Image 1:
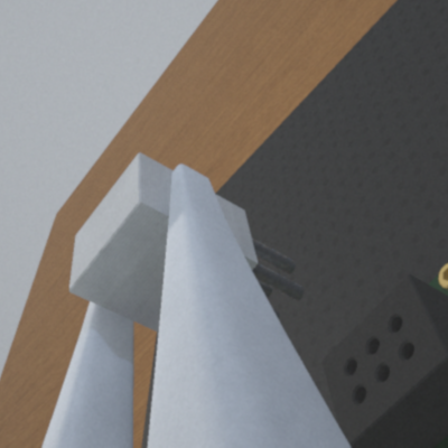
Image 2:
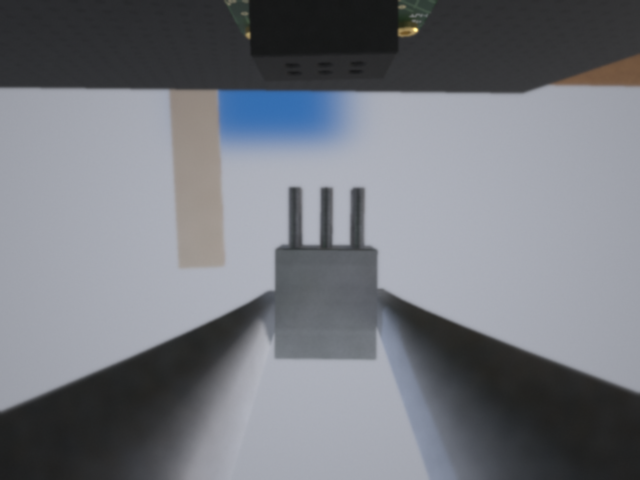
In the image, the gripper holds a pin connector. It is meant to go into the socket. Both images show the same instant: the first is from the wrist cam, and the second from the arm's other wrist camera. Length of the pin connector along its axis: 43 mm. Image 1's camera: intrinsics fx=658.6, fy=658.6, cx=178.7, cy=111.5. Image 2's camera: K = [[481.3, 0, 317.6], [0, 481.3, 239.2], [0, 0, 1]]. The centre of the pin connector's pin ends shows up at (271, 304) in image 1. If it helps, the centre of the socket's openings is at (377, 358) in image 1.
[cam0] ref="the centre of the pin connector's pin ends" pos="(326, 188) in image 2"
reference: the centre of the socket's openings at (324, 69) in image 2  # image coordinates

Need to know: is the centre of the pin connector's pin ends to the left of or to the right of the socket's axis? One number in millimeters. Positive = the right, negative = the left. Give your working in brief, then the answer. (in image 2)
Tip at (326, 188), socket at (324, 69)
Gap along the axis ≈ 30.0 mm
Pushed straight in, it lands at (324, 69)
Its miss has a component of 0.0 px to the right
Scale that way ≈ 3.96 px/mm
Offset = 0.0 / 3.96 = 0.0 mm
So: 0.0
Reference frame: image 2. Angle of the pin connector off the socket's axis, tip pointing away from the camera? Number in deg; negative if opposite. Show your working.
Tip at (326, 188)
30 mm back along its center line: (325, 303)
If it were straight, that would be at (328, 301)
The difference has a component of 1.6 px nearer to the camera
At about 0.9 px/mm, that's 1.6 / 0.9 = 1.8 mm
Its rear end leans asin(1.8 / 30) = 3° that way, so its tip points further from the camera
So: +3
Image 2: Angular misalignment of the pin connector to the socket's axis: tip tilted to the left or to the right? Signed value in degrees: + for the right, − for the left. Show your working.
Tip at (326, 188)
30 mm back along its center line: (325, 303)
If it were straight, that would be at (328, 301)
The difference has a component of 3.3 px to the left
At about 3.78 px/mm, that's 3.3 / 3.78 = 0.9 mm
Its rear end leans asin(0.9 / 30) = 2° that way, so its tip points to the right
So: +2
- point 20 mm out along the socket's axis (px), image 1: (308, 323)
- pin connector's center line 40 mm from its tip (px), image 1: (115, 225)
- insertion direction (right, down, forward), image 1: [0.84, 0.49, 0.25]
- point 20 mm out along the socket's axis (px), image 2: (325, 149)
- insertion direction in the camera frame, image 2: [-0.02, -0.99, -0.11]
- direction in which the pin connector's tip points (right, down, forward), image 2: [0.01, -1.00, -0.05]
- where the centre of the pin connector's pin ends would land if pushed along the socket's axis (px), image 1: (377, 358)
